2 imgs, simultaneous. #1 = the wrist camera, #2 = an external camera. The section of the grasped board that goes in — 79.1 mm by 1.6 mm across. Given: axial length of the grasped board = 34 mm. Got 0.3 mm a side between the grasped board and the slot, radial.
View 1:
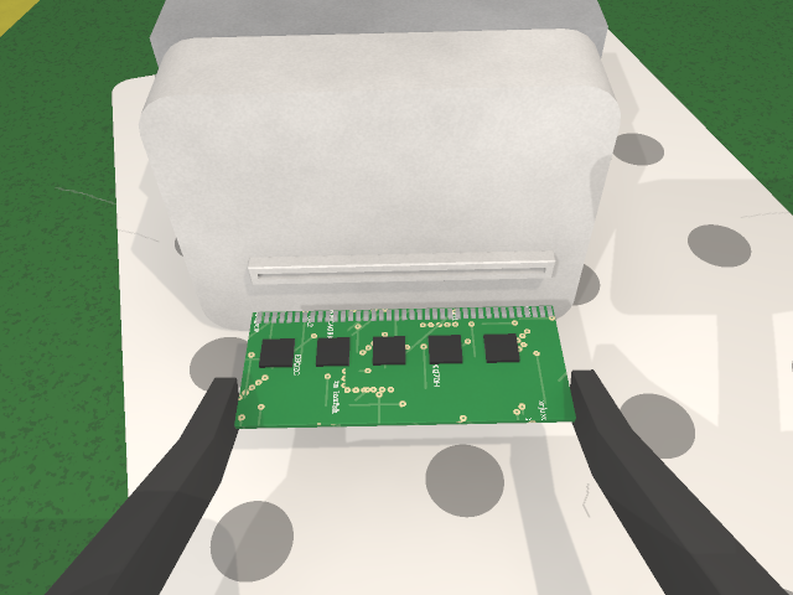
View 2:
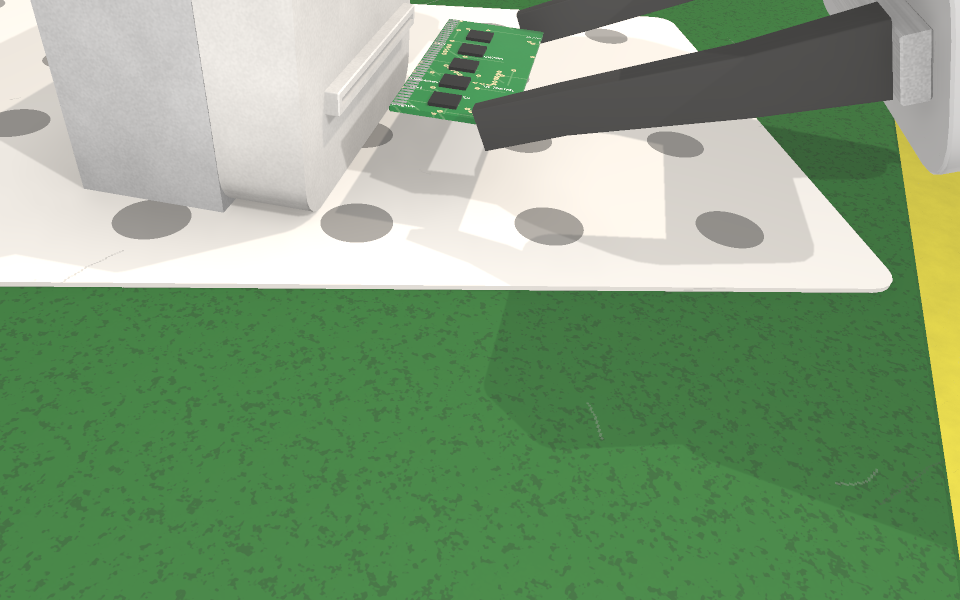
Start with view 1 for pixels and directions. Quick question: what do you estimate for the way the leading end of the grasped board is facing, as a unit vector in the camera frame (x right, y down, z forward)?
[-0.01, -0.75, 0.66]
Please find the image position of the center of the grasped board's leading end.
(402, 310)
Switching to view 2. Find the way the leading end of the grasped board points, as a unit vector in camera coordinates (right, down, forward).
[-0.98, -0.17, 0.09]
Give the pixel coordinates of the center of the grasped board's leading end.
(422, 58)
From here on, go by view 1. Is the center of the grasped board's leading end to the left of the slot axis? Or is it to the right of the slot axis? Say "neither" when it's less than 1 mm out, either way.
neither
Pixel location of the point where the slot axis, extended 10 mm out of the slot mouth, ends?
(402, 301)
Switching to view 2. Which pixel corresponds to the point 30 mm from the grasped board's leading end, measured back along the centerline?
(515, 72)
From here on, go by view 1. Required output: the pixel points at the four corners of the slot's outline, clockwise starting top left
(261, 274), (541, 267), (540, 273), (263, 279)
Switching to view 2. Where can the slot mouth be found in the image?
(382, 53)
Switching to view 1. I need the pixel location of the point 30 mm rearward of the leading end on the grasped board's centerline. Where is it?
(404, 407)
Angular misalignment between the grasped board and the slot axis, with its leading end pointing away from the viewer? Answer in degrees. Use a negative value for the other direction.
0.0
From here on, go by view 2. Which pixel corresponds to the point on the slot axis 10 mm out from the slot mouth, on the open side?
(412, 58)
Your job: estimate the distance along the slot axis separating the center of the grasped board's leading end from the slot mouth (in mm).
13.4 mm
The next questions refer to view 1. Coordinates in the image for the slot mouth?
(401, 273)
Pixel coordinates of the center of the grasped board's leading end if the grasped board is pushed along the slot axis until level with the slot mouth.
(401, 273)
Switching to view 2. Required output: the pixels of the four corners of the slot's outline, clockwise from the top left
(412, 13), (412, 20), (343, 104), (343, 96)
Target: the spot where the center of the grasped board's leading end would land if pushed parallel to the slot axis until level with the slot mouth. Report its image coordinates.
(382, 52)
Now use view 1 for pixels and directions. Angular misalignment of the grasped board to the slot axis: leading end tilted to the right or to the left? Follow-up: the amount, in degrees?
0.0°
